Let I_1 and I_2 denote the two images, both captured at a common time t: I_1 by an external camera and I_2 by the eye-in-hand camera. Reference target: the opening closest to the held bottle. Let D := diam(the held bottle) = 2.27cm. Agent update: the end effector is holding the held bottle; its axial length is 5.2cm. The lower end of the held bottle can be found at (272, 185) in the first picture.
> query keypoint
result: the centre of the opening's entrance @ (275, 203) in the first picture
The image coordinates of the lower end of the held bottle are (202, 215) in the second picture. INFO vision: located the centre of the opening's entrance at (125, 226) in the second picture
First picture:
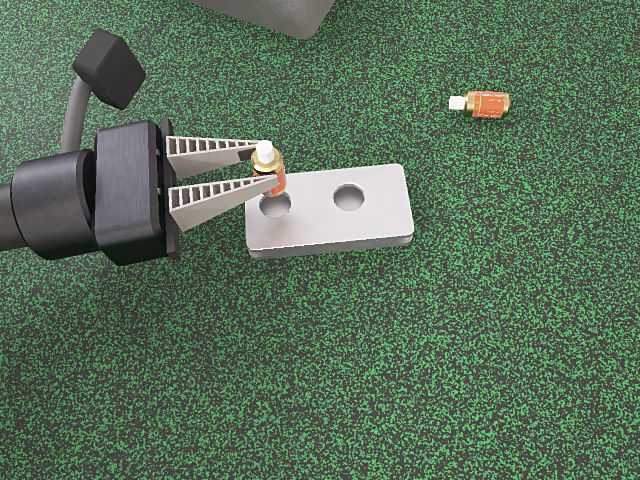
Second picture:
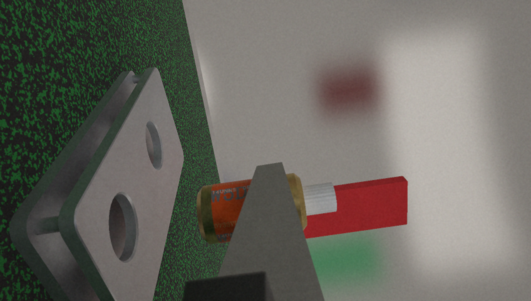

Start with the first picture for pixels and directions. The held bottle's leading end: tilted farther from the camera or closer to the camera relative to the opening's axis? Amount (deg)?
0.0°
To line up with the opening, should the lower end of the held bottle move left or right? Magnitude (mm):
left, 0.9 mm
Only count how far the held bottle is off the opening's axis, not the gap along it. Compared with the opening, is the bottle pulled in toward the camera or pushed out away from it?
Pulled in
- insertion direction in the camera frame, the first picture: [0.03, 0.43, 0.90]
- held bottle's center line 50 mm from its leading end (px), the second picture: (329, 197)
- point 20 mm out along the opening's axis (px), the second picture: (175, 219)
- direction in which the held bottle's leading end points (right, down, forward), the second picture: [-0.99, 0.14, 0.01]
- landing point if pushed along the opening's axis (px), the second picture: (126, 226)
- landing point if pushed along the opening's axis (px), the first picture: (276, 204)
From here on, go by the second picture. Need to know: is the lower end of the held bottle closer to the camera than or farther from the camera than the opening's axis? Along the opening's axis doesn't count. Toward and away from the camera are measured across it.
farther
